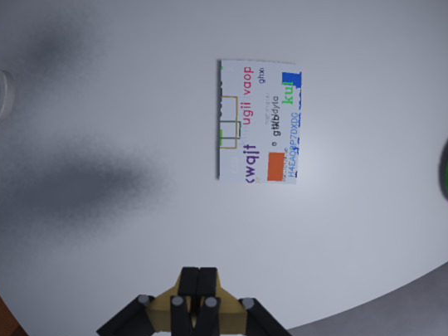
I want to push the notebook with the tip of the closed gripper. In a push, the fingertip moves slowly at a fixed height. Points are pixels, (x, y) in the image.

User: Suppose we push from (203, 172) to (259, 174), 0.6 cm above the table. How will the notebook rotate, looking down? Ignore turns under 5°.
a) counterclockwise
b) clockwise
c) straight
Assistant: a
